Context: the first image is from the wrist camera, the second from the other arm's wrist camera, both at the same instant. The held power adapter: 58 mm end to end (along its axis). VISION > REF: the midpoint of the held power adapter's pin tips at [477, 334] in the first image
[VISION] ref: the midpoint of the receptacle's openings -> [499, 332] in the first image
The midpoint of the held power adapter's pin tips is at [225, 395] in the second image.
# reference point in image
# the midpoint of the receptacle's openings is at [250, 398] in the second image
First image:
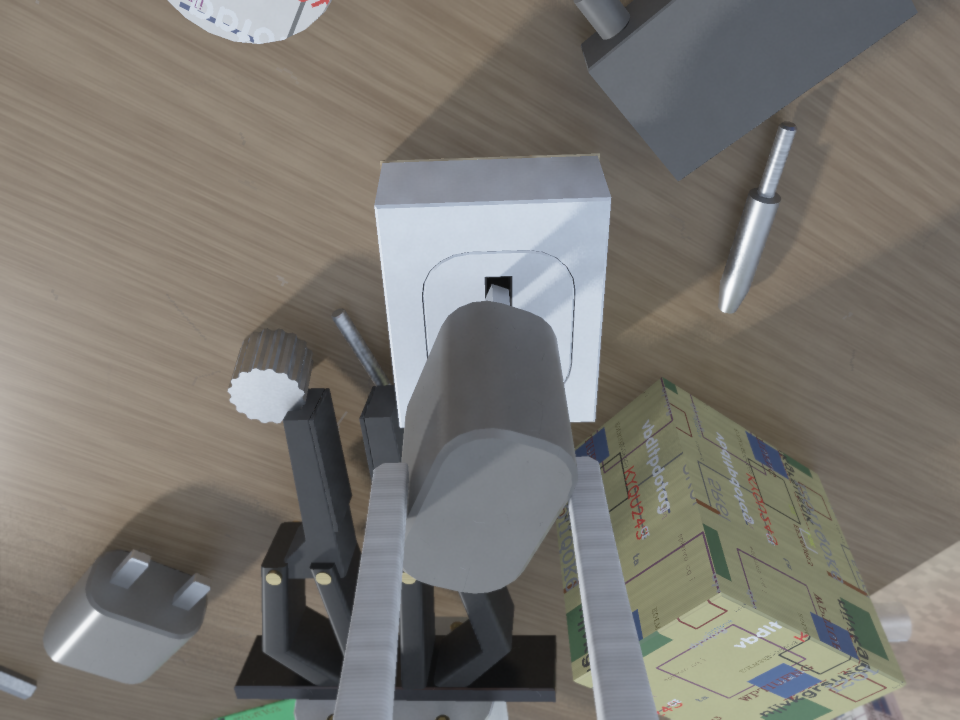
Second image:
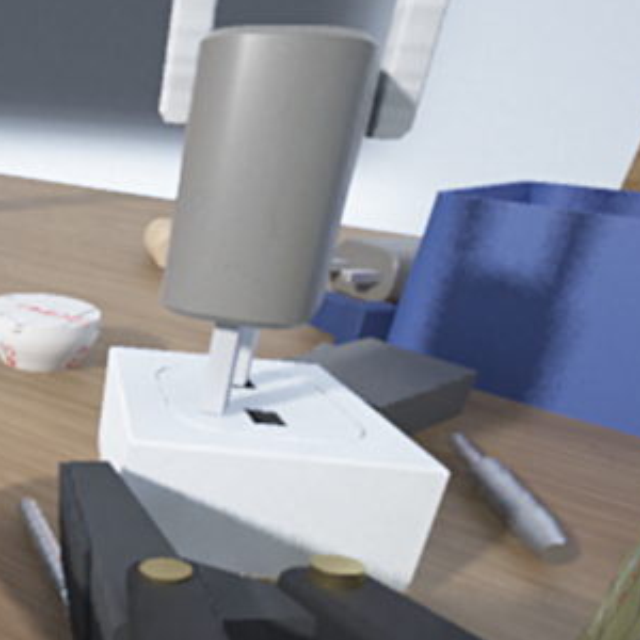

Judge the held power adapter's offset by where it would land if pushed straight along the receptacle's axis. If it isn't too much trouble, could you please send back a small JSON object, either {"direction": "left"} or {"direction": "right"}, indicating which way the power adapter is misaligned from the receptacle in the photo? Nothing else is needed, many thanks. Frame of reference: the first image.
{"direction": "left"}
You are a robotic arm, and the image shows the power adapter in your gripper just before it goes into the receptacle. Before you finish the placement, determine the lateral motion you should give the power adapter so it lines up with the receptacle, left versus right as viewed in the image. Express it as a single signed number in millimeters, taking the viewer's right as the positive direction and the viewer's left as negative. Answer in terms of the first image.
+5.0 mm
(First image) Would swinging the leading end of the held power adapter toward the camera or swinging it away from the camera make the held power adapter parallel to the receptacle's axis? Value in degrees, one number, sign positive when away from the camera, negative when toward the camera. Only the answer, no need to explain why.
0.0
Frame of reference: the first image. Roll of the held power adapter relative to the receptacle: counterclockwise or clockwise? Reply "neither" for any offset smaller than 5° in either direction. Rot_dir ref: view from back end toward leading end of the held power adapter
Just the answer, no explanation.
clockwise
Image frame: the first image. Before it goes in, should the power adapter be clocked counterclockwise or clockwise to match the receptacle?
counterclockwise
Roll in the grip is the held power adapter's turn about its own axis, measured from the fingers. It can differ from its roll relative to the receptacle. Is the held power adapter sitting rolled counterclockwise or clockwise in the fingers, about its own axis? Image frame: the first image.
clockwise
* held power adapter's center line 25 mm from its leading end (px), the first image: [479, 402]
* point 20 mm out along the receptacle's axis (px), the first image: [502, 385]
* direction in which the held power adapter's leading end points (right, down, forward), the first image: [-0.02, -0.60, 0.80]
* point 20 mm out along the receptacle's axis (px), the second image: [273, 295]
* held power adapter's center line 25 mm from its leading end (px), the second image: [252, 263]
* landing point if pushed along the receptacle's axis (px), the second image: [225, 396]
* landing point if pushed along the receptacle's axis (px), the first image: [477, 333]
